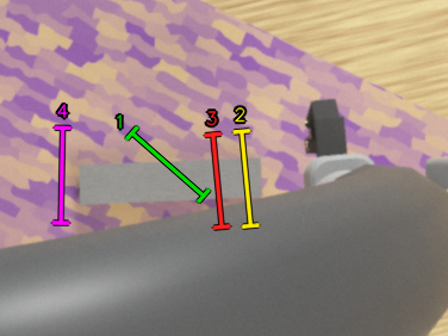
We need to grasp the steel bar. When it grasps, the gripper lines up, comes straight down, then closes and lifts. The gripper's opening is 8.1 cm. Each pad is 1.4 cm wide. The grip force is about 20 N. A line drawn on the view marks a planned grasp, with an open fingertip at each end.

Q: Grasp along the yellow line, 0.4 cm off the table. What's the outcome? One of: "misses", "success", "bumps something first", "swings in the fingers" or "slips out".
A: swings in the fingers
